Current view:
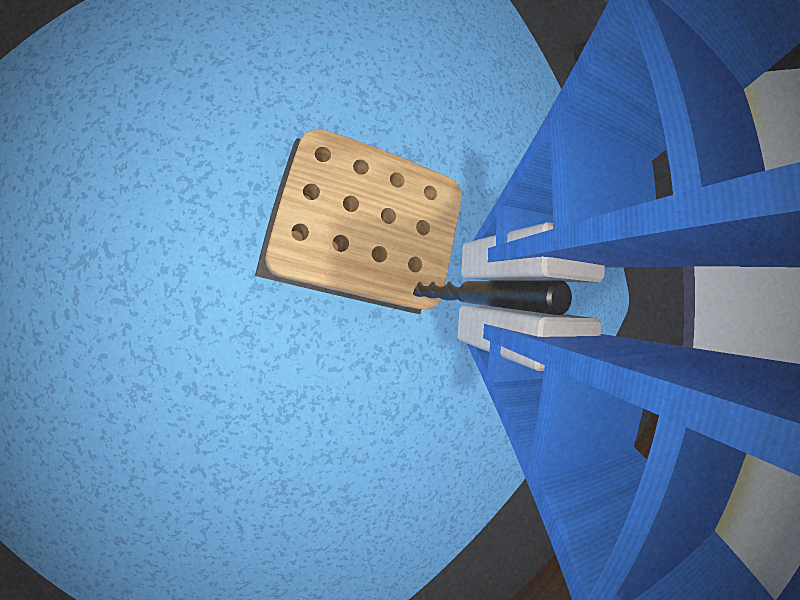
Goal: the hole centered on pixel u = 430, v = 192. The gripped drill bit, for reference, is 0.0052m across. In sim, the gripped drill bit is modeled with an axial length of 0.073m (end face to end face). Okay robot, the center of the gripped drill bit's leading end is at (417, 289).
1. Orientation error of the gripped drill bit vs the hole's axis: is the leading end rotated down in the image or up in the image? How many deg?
3.1° down
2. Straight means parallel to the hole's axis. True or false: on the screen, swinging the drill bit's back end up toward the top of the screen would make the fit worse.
True
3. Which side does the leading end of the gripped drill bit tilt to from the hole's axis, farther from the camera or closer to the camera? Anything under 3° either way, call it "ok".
farther
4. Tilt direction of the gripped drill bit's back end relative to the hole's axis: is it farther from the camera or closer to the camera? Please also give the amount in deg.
9.4° closer
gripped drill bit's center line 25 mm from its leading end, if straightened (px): (458, 291)
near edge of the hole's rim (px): (424, 193)
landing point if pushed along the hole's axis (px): (399, 288)
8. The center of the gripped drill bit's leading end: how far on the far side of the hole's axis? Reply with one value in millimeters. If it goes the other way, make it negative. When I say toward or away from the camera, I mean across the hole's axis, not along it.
-24
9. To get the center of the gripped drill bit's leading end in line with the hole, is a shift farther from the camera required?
yes
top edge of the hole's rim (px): (428, 185)
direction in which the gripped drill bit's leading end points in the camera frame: [-0.22, -0.04, 0.97]
